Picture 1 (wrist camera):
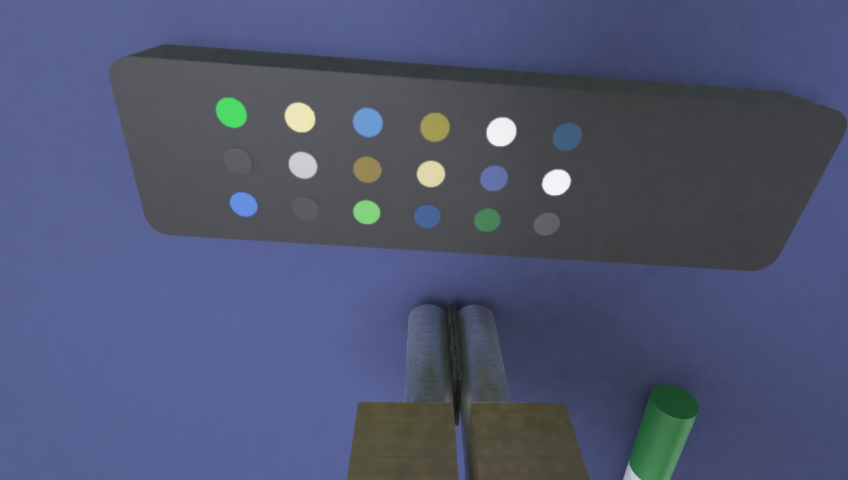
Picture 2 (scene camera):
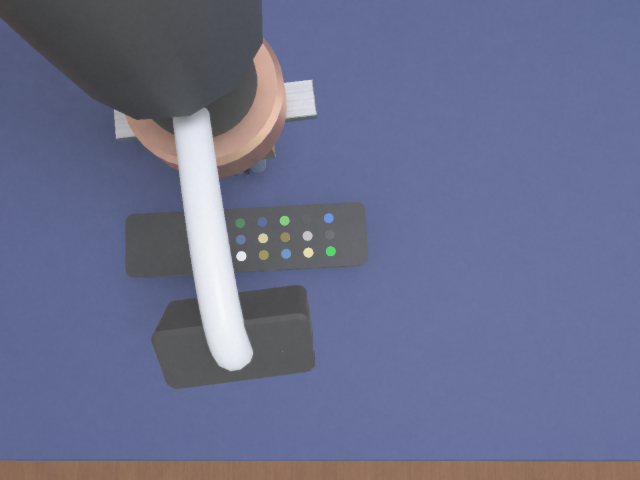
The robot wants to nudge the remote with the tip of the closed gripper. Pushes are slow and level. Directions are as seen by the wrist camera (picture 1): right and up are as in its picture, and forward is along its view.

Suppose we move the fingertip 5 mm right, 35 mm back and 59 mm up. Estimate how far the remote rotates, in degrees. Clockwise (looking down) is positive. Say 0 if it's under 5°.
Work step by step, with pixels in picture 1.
The push goes from [450, 326] to [476, 132].
In picture 1, it goes mostly up.
The center of mass is at [474, 163]. Projected to the push's height, it's at [473, 157].
The push's line passes through the center of mass.
Pushing up, through the center of mass, slides it with almost no turn.
Answer: 0

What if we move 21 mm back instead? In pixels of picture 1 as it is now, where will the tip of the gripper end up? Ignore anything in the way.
[454, 339]
